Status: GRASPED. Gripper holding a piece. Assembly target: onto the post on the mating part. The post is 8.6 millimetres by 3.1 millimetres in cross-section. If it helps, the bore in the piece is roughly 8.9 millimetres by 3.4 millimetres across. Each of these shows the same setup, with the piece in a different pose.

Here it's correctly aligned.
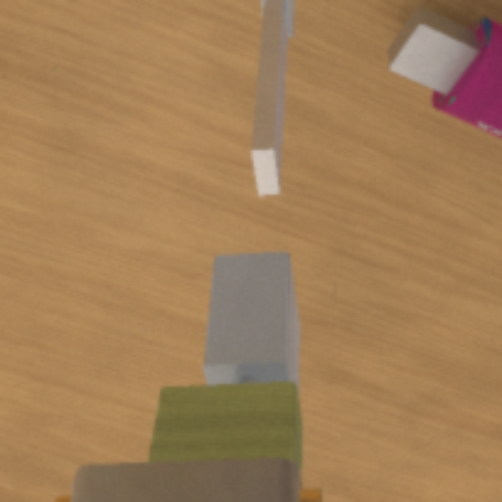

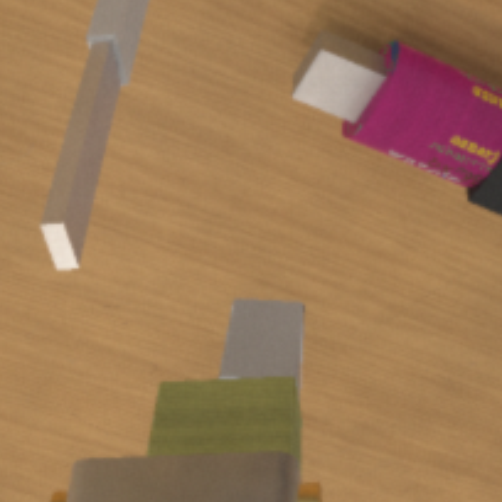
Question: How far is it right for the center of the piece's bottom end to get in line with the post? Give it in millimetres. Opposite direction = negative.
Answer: -29.6
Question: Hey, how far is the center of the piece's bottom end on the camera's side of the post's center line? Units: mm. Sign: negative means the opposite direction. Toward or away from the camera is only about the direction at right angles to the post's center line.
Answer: -5.8
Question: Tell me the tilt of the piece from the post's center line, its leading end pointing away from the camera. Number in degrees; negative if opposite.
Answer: 16
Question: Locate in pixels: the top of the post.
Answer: (59, 247)
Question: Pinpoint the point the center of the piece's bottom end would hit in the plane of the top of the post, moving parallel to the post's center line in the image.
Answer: (269, 303)

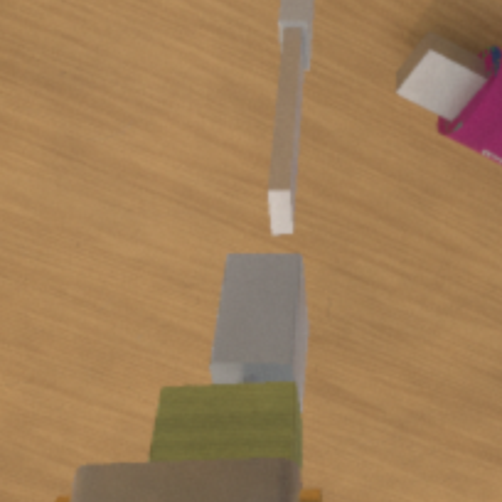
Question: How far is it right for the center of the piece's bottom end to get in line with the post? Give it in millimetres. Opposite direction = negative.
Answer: 0.7
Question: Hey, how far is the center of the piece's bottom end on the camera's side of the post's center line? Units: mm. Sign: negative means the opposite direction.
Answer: 4.5
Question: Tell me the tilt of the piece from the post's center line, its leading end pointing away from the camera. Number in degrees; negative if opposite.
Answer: 0
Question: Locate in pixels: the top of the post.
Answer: (280, 213)
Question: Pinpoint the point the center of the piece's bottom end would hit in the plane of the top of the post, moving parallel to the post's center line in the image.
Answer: (277, 189)

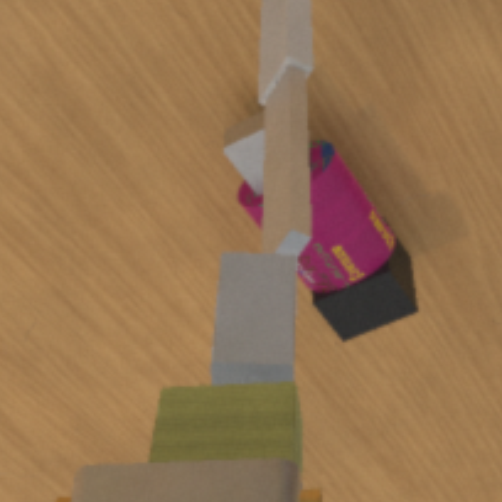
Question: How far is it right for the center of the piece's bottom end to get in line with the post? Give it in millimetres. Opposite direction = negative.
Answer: 3.6
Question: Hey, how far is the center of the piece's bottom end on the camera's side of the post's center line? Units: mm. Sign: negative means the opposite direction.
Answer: 1.9
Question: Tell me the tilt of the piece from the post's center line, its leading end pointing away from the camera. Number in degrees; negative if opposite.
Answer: -4
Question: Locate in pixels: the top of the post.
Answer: (286, 254)
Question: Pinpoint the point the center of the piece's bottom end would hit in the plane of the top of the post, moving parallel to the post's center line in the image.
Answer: (259, 243)

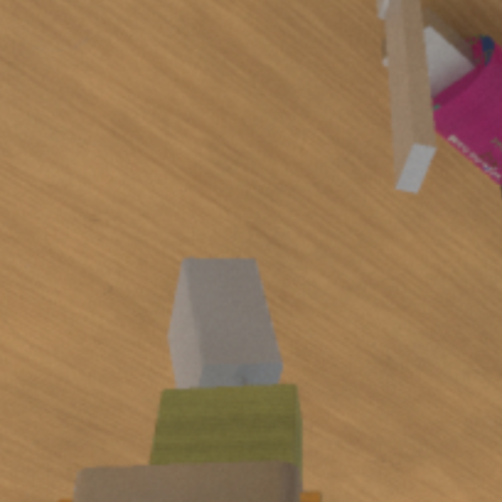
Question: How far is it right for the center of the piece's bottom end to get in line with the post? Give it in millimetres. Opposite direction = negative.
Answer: 26.7
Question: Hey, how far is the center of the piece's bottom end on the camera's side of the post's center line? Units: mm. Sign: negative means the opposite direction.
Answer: -7.5
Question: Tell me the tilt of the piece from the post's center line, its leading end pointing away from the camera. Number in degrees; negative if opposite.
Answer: 3
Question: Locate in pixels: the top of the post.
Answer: (415, 168)
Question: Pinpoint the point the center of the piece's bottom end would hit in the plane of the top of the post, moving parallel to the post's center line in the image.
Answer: (219, 205)

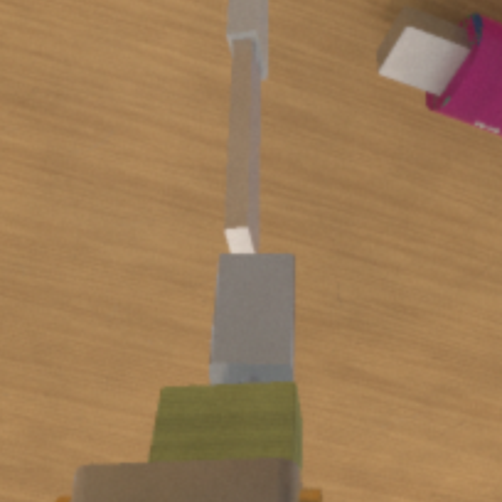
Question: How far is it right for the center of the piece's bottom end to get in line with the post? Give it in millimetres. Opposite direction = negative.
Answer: -2.3
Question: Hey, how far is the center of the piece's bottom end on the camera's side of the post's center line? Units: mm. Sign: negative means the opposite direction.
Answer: 1.9
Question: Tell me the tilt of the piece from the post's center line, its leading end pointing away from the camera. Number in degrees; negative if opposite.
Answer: 2
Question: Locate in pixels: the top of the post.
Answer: (241, 249)
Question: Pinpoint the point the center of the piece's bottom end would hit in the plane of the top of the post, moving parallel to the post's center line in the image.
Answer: (259, 240)

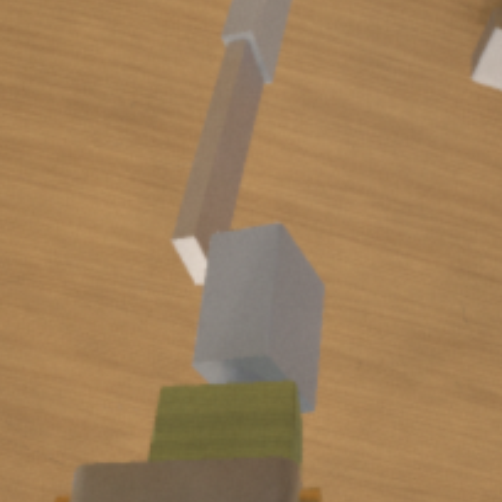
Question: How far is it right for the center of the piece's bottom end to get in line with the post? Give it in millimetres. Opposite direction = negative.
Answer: -9.1
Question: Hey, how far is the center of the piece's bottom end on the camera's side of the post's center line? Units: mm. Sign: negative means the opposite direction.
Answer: 4.8
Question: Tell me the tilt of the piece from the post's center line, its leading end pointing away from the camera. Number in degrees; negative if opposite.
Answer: -9
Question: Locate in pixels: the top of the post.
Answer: (195, 261)
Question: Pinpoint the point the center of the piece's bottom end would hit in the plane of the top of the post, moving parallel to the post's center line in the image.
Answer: (271, 251)

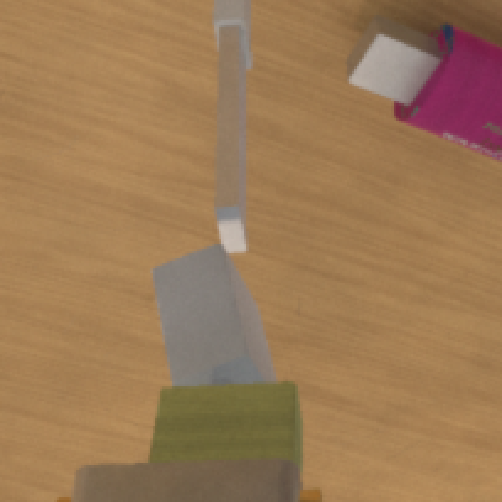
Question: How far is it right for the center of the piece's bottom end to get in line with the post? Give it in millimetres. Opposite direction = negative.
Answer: 3.1
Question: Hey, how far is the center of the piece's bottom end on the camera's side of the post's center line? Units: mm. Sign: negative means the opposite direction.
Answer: -0.9
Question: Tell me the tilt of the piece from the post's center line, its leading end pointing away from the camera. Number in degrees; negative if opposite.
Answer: -1
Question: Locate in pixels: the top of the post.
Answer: (231, 230)
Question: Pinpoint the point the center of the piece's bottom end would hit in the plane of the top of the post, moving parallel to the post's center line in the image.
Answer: (207, 234)
